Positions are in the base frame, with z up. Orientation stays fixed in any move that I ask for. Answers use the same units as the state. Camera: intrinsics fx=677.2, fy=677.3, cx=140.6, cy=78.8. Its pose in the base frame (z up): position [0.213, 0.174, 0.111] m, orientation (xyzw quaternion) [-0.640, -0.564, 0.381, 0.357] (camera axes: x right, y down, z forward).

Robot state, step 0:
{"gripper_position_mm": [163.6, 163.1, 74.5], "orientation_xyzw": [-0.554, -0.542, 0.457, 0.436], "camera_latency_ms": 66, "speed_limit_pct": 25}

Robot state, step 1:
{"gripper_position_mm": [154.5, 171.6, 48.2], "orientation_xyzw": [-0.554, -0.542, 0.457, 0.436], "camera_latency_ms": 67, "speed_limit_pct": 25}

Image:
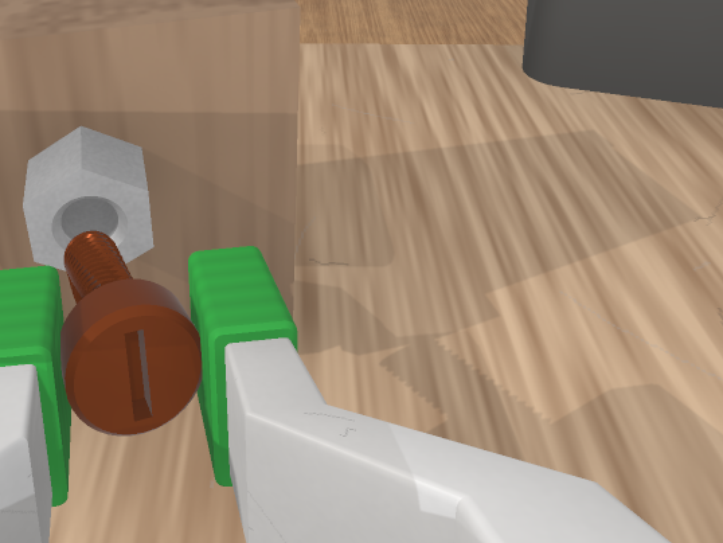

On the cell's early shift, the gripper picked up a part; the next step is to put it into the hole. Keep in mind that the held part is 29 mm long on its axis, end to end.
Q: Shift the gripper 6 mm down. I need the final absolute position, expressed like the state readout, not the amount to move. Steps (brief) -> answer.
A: Now at [154.5, 171.6, 48.2]
Move by [0.0, 0.0, -6.0]
x: 154.5 + 0.0 = 154.5
y: 171.6 + 0.0 = 171.6
z: 48.2 - 6.0 = 42.2
Answer: [154.5, 171.6, 42.2]
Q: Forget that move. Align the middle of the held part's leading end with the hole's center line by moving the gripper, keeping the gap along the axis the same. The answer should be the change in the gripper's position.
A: [0.0, 0.4, 3.2]
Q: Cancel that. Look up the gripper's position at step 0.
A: [163.6, 163.1, 74.5]
